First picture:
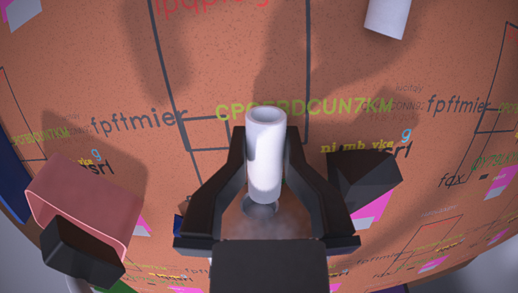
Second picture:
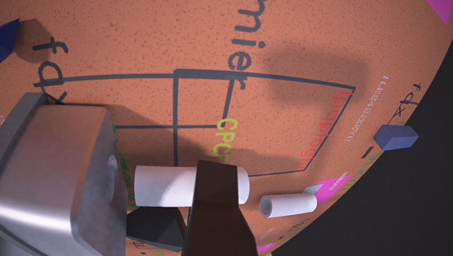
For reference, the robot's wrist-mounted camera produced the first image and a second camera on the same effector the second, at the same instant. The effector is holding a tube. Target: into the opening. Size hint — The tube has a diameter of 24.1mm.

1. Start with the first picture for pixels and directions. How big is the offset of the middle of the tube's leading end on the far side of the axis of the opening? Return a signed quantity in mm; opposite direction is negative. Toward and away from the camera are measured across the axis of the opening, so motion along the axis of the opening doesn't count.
1
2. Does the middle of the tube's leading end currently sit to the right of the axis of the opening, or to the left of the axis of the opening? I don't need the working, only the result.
Right
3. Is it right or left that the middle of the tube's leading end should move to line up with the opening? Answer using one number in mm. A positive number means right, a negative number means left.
-4
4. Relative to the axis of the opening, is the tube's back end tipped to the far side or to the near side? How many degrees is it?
0 degrees
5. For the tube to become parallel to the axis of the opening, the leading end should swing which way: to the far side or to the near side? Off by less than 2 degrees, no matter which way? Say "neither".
neither
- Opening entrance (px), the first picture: (259, 204)
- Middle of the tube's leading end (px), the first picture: (264, 191)
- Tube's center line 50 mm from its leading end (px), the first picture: (265, 137)
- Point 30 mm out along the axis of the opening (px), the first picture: (259, 177)
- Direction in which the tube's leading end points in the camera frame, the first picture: [0.00, 0.79, 0.61]
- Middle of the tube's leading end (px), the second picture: (137, 185)
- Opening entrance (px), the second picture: (112, 181)
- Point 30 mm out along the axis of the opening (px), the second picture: (162, 183)
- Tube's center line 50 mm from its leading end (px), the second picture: (218, 186)
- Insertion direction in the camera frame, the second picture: [-0.95, -0.05, -0.30]
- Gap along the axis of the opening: 15 mm
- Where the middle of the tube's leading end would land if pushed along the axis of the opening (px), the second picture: (113, 184)
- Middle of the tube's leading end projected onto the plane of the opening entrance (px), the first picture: (264, 203)
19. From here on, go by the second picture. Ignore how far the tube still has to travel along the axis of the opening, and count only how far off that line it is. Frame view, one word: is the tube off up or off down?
down
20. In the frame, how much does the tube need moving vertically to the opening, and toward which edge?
2 mm, toward the top edge
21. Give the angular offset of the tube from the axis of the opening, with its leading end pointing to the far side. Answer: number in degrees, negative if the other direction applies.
0
